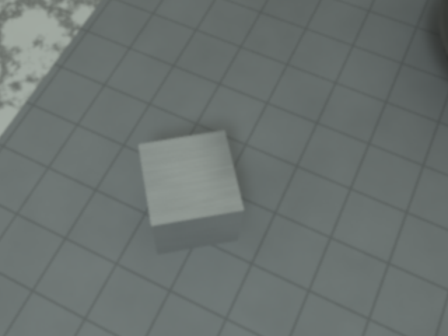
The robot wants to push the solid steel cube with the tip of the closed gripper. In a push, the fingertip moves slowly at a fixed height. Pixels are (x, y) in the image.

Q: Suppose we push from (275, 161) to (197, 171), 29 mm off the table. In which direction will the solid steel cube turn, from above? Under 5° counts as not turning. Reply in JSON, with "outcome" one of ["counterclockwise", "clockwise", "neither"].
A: {"outcome": "counterclockwise"}

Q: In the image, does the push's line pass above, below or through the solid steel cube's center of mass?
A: Above it

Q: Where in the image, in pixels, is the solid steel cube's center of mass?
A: (190, 194)
